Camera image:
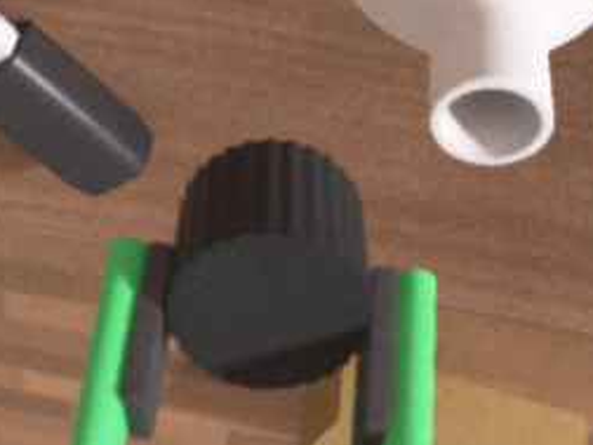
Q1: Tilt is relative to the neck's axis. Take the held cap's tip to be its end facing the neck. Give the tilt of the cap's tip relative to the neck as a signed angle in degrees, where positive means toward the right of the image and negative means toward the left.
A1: -6°
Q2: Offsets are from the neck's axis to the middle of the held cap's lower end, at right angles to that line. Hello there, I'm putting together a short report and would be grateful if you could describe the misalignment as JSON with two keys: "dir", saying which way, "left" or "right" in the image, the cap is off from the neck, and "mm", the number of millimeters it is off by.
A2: {"dir": "left", "mm": 22.0}
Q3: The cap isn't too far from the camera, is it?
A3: Yes, it is.
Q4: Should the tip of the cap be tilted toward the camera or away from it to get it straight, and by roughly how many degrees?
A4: Toward the camera, 17°
